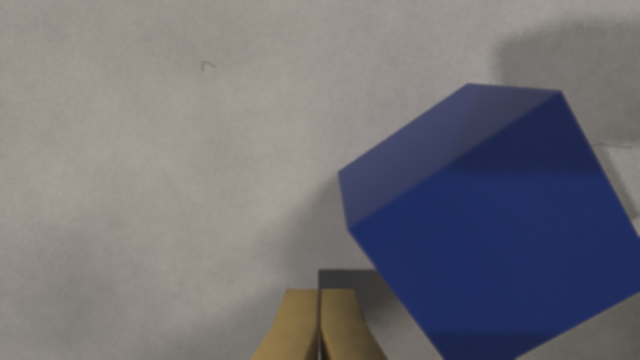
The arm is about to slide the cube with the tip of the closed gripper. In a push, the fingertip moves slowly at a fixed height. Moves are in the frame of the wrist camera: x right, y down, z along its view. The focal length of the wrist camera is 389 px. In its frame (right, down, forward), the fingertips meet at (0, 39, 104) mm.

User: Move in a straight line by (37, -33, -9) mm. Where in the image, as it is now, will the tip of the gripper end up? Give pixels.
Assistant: (472, 204)

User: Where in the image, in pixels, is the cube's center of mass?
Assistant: (465, 214)

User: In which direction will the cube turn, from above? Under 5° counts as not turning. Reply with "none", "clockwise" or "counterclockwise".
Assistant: counterclockwise

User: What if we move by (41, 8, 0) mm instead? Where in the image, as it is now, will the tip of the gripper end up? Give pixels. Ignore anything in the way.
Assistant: (473, 355)

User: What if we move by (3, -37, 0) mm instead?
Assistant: (330, 187)
